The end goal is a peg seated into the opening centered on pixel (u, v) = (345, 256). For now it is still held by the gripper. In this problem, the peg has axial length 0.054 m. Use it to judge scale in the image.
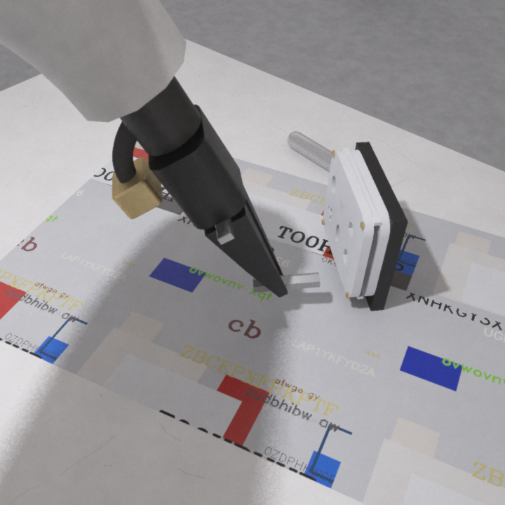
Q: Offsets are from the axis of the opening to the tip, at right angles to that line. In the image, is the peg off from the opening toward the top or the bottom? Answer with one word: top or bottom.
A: bottom
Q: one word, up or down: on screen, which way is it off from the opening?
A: down
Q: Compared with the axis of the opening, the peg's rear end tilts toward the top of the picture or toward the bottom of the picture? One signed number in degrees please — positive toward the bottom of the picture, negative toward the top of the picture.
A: 0
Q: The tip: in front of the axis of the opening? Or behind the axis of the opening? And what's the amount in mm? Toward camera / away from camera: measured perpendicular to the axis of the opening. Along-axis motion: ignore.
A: Hard to tell from this view: probably between 11.0 mm in front and 3.0 mm behind. I'd look again from closer, or from another side.
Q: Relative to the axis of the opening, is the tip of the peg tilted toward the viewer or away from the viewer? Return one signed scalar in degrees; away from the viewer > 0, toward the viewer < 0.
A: -8
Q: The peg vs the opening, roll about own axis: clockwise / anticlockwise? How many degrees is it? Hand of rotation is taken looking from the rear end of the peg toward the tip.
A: Hard to tell from this view: probably between 24 degrees clockwise and 7 degrees anticlockwise. I'd look again from closer, or from another side.
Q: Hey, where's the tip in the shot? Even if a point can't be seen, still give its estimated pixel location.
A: [319, 279]
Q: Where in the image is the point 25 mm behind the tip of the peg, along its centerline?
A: [288, 282]
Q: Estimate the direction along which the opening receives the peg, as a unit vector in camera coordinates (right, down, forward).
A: [0.99, -0.07, 0.11]
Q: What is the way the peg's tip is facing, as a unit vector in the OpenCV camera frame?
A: [1.00, -0.09, -0.02]
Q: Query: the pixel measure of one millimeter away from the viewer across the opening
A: 0.3
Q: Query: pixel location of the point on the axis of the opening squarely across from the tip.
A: [316, 258]
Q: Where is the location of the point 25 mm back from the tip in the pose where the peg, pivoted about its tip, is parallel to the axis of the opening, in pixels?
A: [289, 281]
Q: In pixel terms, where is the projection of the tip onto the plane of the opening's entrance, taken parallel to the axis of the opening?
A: [348, 277]
